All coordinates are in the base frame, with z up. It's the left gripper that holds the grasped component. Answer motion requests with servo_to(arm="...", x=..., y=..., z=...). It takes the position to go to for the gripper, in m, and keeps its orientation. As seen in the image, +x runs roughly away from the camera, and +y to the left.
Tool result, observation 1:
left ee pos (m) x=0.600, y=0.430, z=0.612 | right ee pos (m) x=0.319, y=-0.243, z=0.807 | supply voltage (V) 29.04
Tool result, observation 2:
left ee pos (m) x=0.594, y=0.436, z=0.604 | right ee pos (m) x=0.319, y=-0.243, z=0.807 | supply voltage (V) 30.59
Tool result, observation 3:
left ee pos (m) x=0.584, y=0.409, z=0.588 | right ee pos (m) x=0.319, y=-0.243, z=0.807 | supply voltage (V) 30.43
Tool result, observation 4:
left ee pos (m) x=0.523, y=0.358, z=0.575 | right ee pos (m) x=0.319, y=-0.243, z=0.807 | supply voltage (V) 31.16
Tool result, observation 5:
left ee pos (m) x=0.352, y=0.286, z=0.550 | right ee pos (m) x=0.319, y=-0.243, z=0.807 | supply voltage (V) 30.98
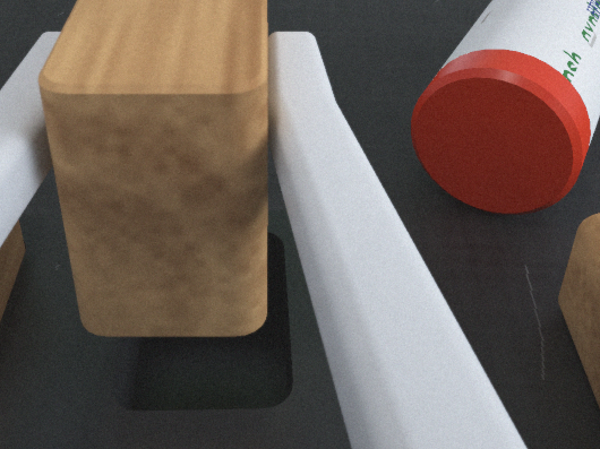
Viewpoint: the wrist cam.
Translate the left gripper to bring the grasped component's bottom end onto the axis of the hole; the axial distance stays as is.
servo_to(arm="left", x=0.350, y=0.282, z=0.550)
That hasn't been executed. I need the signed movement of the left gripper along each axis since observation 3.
x=-0.232, y=-0.123, z=-0.038
